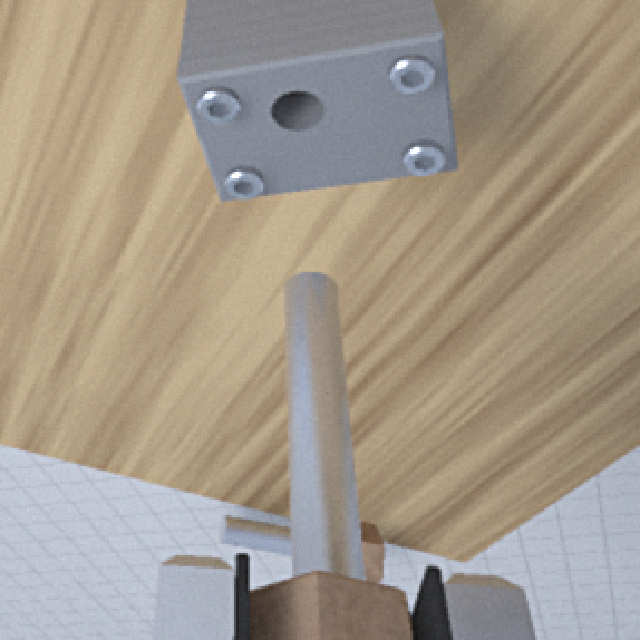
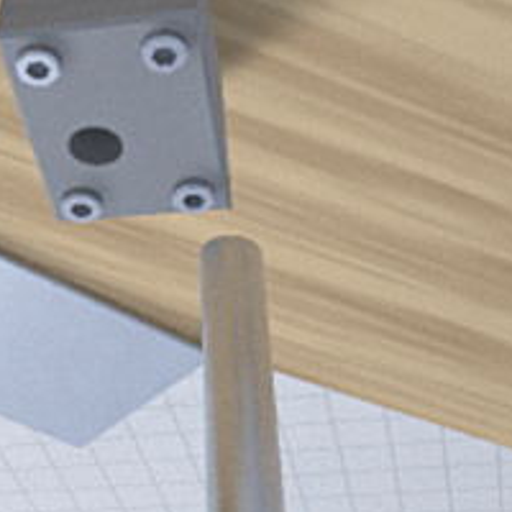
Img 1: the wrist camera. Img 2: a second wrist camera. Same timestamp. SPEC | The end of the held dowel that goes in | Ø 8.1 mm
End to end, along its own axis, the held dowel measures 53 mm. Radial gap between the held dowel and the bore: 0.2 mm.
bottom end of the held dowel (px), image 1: (310, 288)
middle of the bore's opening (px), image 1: (297, 111)
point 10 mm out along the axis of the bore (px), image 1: (300, 155)
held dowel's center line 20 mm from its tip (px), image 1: (318, 415)
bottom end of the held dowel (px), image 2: (231, 254)
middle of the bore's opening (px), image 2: (95, 146)
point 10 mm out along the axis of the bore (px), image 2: (91, 198)
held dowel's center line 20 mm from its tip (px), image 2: (239, 402)
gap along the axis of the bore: 19.3 mm
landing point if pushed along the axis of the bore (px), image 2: (222, 146)
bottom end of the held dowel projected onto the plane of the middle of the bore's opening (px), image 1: (304, 194)
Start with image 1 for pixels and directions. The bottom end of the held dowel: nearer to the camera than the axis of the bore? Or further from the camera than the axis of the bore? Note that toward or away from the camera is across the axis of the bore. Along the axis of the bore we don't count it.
further
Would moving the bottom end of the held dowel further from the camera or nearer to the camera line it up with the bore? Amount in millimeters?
19.0 mm nearer
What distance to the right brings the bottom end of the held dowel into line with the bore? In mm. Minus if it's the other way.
-0.2
